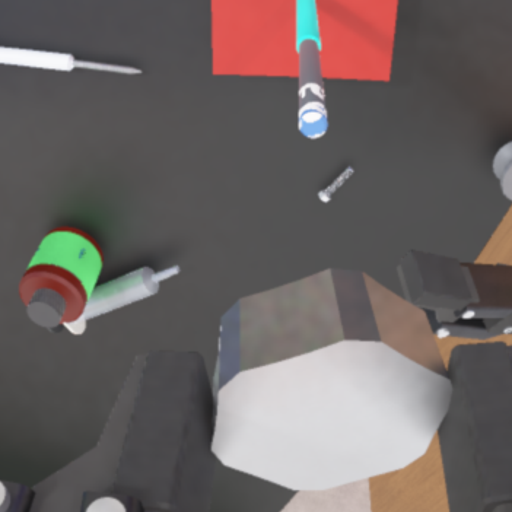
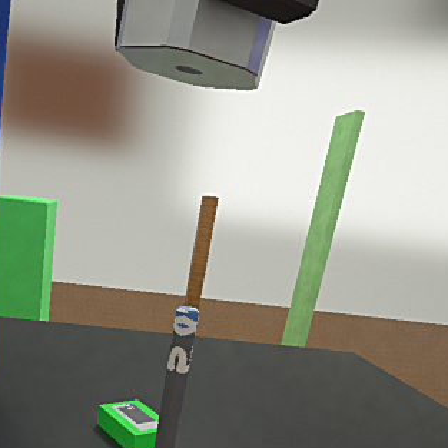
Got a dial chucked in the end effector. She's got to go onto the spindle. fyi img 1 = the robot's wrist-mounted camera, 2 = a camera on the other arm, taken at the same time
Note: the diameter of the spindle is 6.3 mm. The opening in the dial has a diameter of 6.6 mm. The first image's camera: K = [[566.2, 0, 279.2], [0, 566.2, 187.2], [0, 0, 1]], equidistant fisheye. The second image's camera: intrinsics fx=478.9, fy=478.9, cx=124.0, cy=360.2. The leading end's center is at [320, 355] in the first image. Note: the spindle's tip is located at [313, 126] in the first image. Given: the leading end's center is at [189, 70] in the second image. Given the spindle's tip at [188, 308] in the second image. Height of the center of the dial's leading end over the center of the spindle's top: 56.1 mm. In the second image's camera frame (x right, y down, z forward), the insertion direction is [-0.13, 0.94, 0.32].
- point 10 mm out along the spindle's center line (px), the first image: [314, 147]
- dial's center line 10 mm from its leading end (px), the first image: [328, 405]
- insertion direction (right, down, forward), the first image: [0.03, -0.54, 0.84]
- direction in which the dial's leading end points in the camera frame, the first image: [-0.05, -0.49, 0.87]
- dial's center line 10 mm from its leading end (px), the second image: [200, 19]
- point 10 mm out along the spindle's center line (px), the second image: [194, 272]
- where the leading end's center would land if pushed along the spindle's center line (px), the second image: [153, 307]
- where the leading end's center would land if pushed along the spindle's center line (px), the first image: [313, 169]
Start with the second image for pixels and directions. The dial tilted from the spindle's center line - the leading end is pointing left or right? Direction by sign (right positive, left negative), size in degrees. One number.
-5
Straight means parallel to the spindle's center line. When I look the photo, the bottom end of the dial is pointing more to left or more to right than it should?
left
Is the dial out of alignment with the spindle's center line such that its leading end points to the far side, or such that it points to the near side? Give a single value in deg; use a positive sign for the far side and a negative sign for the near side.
+2
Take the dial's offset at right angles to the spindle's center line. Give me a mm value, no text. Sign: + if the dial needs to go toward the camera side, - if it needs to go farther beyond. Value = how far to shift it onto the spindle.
-6
